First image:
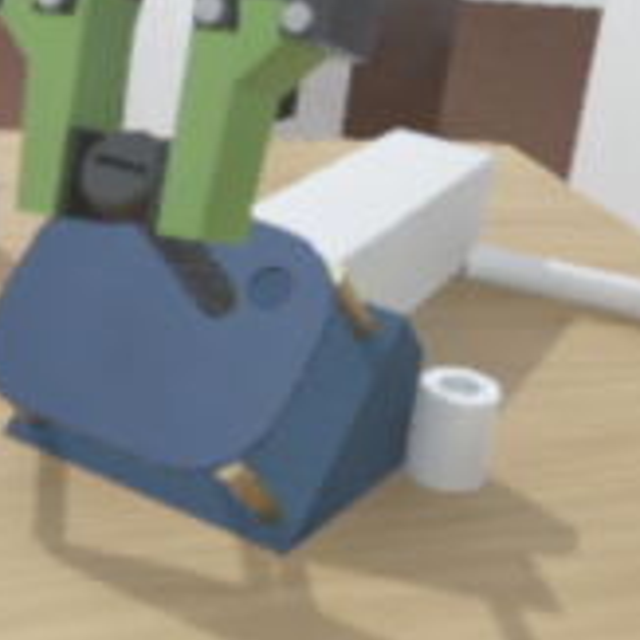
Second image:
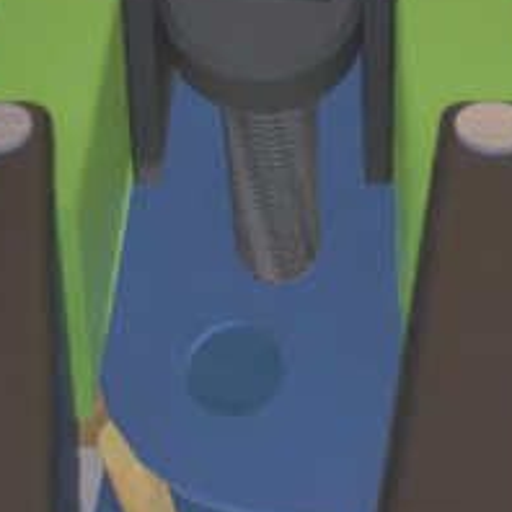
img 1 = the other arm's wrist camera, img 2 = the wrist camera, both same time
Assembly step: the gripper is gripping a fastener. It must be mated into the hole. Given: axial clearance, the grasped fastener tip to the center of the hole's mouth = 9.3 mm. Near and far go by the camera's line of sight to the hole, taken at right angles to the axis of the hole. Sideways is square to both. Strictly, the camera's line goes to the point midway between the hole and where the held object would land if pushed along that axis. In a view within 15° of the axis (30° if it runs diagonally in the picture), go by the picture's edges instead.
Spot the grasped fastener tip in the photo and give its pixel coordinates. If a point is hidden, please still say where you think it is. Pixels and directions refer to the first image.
(219, 300)
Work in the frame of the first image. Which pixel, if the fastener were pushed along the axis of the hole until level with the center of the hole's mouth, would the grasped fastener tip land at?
(235, 322)
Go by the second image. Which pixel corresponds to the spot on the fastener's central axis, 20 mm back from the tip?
(272, 150)
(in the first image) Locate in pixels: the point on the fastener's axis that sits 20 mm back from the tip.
(181, 247)
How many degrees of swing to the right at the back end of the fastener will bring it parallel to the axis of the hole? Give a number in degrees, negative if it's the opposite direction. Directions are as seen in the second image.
-1
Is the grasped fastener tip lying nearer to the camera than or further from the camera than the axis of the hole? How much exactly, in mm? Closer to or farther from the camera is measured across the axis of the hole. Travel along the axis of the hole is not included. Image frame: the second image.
7.5 mm further
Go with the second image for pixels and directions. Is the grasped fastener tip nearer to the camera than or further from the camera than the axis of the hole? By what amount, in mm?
7.5 mm further
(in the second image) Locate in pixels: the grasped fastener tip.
(278, 246)
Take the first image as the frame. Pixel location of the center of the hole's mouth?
(270, 288)
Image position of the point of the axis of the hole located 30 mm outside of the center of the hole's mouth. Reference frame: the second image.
(209, 234)
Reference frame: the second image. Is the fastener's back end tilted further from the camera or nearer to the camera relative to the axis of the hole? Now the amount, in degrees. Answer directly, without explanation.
1° nearer
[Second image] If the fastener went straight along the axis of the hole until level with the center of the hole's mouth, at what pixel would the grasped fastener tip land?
(283, 285)
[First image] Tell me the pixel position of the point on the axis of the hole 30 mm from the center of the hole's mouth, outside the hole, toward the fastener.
(220, 210)
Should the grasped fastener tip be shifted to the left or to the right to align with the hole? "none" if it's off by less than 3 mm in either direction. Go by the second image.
left
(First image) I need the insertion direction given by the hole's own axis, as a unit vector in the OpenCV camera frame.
[0.23, 0.49, 0.84]
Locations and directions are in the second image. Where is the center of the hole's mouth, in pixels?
(234, 368)
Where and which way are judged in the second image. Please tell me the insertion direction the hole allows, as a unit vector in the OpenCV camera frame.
[0.02, 0.57, 0.82]
